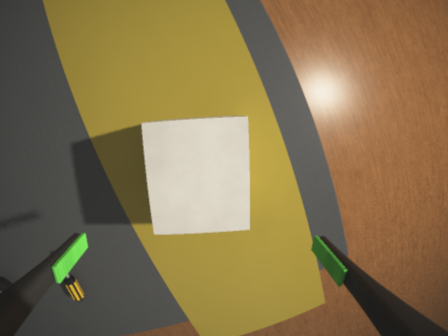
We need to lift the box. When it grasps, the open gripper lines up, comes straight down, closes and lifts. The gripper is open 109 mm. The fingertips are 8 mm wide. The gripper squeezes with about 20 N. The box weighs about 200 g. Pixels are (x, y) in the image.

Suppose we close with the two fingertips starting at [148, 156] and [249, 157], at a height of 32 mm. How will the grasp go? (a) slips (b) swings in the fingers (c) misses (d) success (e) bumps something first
d
